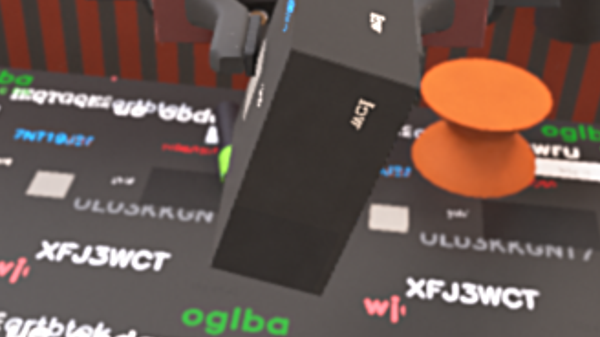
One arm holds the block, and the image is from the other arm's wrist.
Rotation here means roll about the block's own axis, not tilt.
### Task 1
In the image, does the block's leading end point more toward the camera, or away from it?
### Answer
Toward
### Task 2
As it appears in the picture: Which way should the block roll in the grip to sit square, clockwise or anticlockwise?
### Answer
Anticlockwise
